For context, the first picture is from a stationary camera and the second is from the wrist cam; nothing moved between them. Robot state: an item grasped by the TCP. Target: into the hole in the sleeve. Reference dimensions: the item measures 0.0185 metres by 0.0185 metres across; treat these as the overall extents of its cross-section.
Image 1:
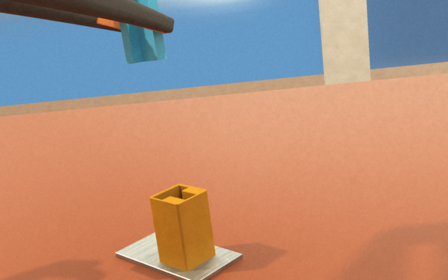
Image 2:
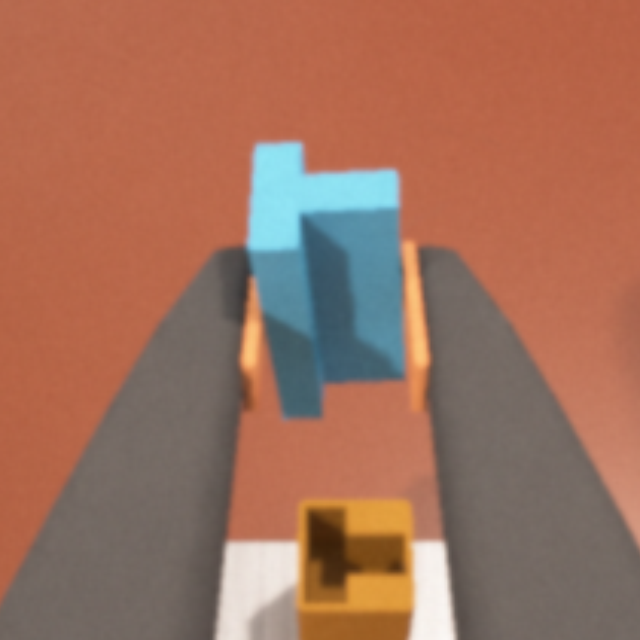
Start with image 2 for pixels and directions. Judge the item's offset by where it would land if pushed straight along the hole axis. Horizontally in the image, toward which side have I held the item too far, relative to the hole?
The left.
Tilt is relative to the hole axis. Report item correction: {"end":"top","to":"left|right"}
{"end":"top","to":"right"}
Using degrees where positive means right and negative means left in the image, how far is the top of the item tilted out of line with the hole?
-4°
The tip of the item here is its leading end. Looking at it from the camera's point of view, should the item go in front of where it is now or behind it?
behind
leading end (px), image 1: (150, 60)
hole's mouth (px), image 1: (178, 193)
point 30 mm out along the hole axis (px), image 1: (170, 143)
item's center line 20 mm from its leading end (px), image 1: (144, 22)
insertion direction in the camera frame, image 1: [0.12, 0.96, 0.27]
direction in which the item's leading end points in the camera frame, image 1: [0.15, 0.97, 0.19]
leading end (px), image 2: (344, 365)
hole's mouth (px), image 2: (355, 553)
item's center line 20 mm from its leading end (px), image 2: (335, 283)
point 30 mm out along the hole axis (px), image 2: (358, 488)
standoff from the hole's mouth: 77.1 mm
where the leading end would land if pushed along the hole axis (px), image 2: (342, 565)
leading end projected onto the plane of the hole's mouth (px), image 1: (171, 194)
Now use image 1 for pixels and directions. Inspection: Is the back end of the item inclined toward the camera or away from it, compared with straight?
The back end is inclined 5° away from the camera.
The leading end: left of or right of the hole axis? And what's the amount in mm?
3.8 mm left
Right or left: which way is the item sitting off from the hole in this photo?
left
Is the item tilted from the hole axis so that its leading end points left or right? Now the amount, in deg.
1 degree right
